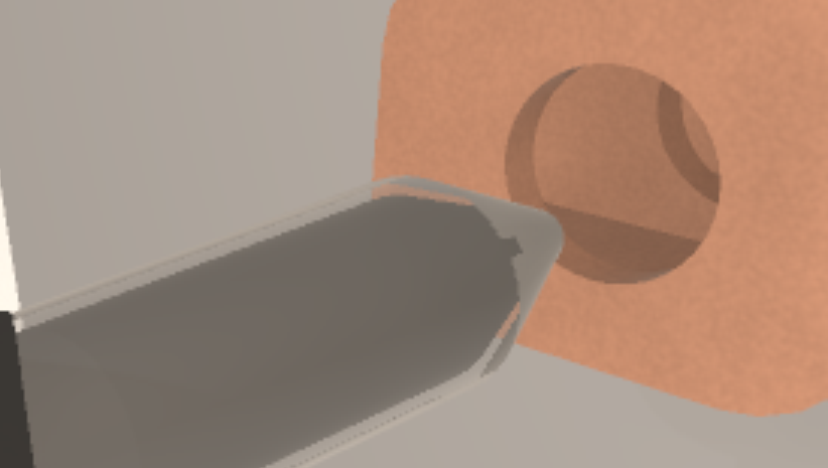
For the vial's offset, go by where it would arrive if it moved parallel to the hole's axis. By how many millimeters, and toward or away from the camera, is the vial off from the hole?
3 mm away from the camera.
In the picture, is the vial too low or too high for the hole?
It's too low in the picture.
